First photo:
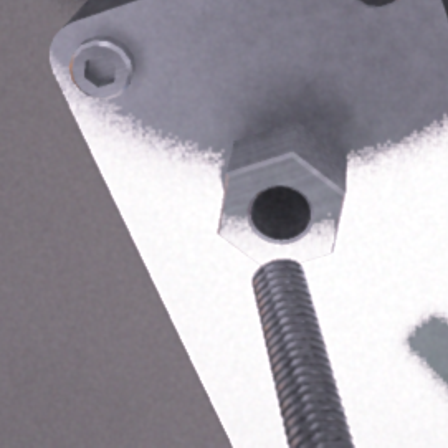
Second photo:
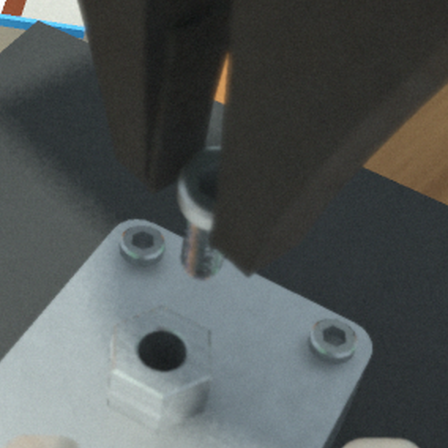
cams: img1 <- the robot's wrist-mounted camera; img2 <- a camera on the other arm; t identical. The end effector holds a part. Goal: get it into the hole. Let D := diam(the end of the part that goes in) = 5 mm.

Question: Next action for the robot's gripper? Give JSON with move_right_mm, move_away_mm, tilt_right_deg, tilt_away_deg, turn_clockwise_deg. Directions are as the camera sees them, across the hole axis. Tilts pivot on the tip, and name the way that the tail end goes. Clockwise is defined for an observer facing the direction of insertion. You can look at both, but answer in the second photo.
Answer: {"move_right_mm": -2.6, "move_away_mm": -1.9, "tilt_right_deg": 0, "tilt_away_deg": 23, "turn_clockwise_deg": 0}
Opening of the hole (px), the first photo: (280, 215)
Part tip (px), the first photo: (277, 275)
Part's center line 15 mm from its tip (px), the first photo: (317, 430)
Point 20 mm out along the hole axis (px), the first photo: (265, 334)
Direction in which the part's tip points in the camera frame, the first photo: [-0.25, -0.59, 0.77]
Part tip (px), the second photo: (201, 260)
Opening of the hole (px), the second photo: (162, 349)
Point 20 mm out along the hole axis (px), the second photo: (181, 245)
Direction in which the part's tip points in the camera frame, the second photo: [-0.05, 0.37, 0.93]
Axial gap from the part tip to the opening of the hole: 15.9 mm
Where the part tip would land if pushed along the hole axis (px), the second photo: (185, 341)
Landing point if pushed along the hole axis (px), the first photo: (288, 188)
